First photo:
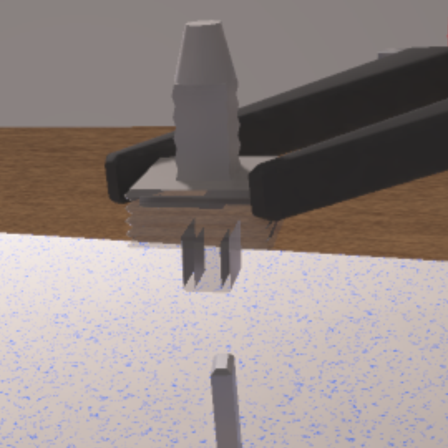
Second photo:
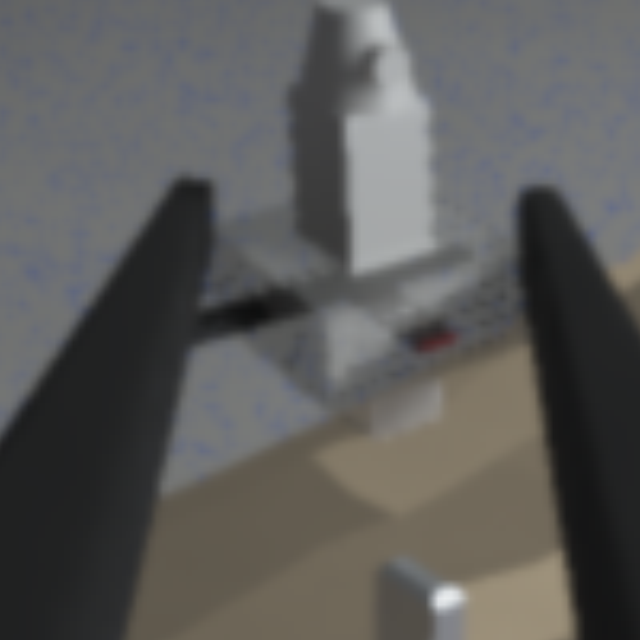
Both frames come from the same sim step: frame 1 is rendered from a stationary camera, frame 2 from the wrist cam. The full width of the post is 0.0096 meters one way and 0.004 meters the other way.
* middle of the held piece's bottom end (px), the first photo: [213, 279]
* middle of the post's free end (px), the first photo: [222, 360]
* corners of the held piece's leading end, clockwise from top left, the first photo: [197, 266], [242, 267], [230, 293], [182, 292]
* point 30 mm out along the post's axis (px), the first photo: [208, 205]
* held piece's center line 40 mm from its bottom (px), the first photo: [204, 53]
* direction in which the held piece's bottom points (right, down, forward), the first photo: [0.07, 0.97, 0.25]
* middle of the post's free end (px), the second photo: [420, 574]
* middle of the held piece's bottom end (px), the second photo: [372, 403]
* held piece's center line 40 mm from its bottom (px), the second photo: [353, 48]
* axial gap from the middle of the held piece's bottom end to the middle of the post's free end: 18.4 mm
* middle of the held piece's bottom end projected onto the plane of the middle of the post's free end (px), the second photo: [370, 543]
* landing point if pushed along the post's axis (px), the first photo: [221, 376]

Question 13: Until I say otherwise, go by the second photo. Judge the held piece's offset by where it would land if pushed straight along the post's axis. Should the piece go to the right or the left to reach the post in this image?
The right

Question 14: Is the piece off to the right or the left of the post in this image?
The left

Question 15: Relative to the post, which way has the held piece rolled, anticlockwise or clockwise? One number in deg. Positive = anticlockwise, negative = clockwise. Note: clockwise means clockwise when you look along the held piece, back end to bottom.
-6

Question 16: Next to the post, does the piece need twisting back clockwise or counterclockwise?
counterclockwise

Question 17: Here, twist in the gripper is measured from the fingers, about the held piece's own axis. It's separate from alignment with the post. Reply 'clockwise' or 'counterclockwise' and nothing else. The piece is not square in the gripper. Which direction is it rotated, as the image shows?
counterclockwise

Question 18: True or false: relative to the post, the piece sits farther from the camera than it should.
True

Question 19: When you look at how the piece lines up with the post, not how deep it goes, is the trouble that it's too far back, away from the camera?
Yes

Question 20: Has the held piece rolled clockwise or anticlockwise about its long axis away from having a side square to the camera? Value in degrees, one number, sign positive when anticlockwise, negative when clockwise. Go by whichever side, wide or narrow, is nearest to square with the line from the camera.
30

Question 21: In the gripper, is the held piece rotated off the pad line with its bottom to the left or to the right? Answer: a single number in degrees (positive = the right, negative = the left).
4
